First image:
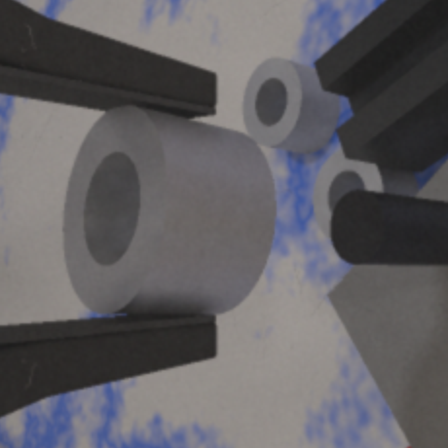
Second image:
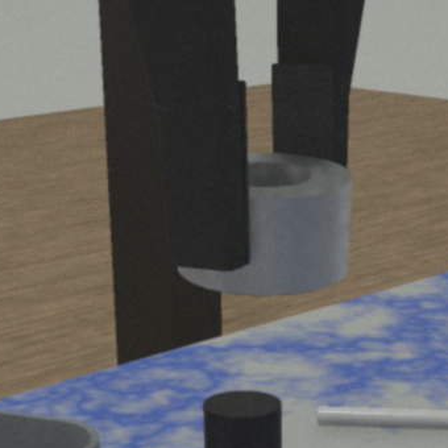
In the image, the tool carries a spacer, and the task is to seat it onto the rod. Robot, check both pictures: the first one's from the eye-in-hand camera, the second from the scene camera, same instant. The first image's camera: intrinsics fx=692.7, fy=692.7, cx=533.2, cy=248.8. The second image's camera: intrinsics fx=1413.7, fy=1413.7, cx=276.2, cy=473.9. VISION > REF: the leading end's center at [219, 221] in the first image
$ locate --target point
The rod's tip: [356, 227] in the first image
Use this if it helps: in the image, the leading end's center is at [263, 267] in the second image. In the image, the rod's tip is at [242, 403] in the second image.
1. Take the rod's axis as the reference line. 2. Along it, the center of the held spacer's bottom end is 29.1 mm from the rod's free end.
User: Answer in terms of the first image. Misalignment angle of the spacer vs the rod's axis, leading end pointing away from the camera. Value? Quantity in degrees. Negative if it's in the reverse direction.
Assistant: -3.1
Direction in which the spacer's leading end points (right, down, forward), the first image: [0.56, 0.08, 0.83]

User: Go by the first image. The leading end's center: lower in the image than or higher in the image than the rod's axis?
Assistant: Lower

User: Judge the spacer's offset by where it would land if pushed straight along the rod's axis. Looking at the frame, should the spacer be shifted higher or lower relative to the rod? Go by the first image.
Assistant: Higher
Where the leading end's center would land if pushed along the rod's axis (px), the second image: [264, 406]
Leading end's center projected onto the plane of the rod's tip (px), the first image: [340, 230]
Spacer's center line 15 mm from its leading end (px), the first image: [134, 211]

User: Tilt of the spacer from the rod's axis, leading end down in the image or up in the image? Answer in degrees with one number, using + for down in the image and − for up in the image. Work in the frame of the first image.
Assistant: 2.8

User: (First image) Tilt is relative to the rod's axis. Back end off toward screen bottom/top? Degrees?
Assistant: Toward screen top, 2.8°
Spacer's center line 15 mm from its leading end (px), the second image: [263, 193]

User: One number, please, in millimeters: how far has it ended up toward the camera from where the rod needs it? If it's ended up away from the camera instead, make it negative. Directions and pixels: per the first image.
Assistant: -4.8 mm

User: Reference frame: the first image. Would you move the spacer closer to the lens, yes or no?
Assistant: Yes
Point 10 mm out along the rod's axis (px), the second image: [241, 357]
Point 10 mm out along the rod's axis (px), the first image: [320, 224]
